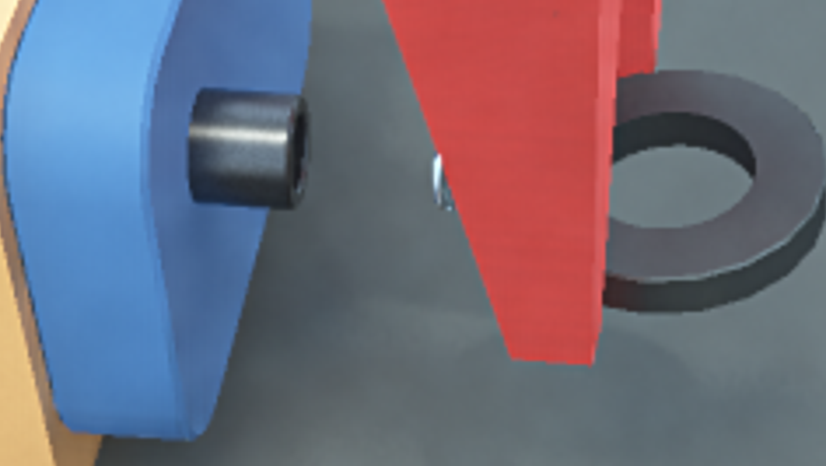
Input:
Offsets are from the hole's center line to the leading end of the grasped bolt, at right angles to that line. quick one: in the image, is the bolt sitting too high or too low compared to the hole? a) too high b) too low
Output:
b
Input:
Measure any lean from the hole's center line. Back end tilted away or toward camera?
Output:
toward
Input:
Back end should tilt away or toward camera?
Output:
away
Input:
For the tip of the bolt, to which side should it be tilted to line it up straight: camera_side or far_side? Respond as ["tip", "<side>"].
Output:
["tip", "camera_side"]
